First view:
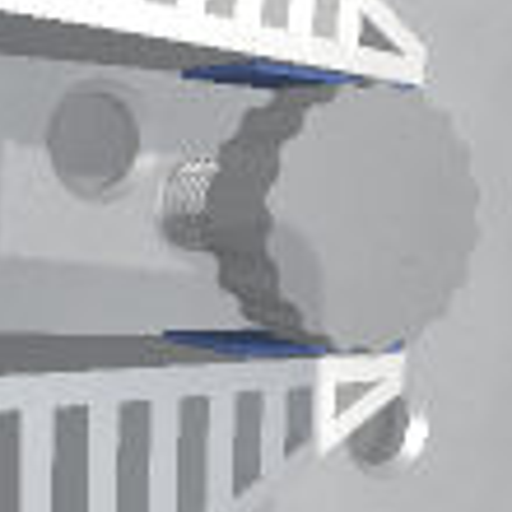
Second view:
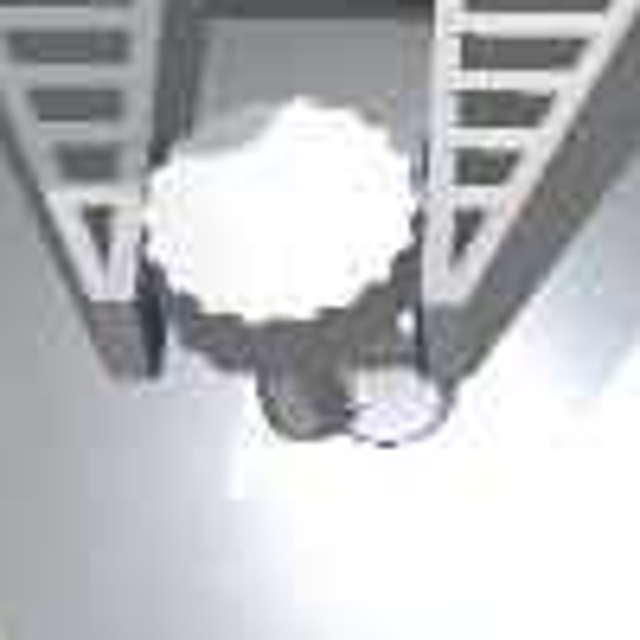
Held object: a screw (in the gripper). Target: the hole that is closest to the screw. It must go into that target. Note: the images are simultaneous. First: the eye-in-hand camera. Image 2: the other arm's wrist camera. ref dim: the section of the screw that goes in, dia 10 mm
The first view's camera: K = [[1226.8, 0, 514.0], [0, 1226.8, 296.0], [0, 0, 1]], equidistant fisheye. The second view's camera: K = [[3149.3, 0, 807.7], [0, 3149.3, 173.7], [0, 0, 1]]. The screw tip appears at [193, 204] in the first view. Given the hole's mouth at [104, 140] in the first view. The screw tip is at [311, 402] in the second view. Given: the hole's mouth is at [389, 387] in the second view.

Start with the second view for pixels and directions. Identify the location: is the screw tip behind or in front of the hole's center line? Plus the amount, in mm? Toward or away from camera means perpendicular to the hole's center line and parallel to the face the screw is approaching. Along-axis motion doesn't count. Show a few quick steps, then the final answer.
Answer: The second view: tip at [311, 402], hole at [389, 387]
The first view: tip at [193, 204], hole at [104, 140]
Let g be the gap along the axis, d the offset away from the second view's camera, and s the offset to the right in the second view
s ≈ -7.5 mm
In the second view it looks -0.5 mm out along the axis: 0.54 g + 0.84 d + 0.02 s = -0.5
In the first view it looks 9.4 mm out along the axis: 0.44 g - 0.89 d - 0.07 s = 9.4
Solving: g = 8.4 mm, d = -5.8 mm
=> in front, 5.8 mm
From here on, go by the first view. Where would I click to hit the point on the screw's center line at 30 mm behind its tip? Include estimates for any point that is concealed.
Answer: [367, 217]
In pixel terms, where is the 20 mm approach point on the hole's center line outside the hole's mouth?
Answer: [196, 137]
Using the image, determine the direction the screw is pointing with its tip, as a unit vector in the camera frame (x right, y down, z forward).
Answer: [-0.71, -0.10, 0.70]
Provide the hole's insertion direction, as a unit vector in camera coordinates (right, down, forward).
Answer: [-0.71, -0.09, 0.70]
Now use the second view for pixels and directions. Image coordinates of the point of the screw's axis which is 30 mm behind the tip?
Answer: [281, 219]
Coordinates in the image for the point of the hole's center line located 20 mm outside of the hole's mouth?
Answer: [375, 272]
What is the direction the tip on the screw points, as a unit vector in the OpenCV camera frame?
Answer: [-0.04, 0.59, 0.81]
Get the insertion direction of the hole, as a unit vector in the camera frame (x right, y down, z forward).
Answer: [-0.04, 0.59, 0.81]
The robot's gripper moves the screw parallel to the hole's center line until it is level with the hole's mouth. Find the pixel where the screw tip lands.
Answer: [319, 448]
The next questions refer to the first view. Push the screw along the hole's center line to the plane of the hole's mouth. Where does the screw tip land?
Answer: [155, 202]
